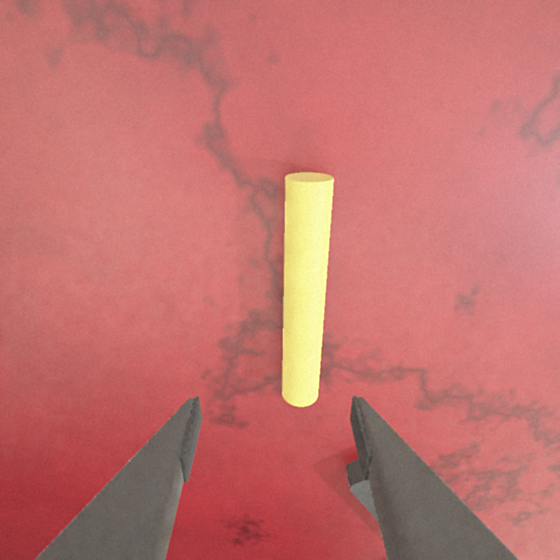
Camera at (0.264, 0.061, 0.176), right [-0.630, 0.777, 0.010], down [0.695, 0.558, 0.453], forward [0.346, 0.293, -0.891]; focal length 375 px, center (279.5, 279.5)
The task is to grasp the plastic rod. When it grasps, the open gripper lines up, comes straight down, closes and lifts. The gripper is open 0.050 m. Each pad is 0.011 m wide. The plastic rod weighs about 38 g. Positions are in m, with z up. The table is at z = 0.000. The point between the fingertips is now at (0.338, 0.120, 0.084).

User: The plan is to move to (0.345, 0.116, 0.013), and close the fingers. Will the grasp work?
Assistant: No

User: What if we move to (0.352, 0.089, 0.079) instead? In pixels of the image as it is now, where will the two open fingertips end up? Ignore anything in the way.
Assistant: (102, 378) and (253, 377)

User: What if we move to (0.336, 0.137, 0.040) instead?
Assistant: (252, 349) and (363, 348)

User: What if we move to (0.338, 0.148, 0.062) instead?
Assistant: (267, 398) and (390, 397)

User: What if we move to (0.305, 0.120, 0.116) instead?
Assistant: (258, 428) and (477, 427)
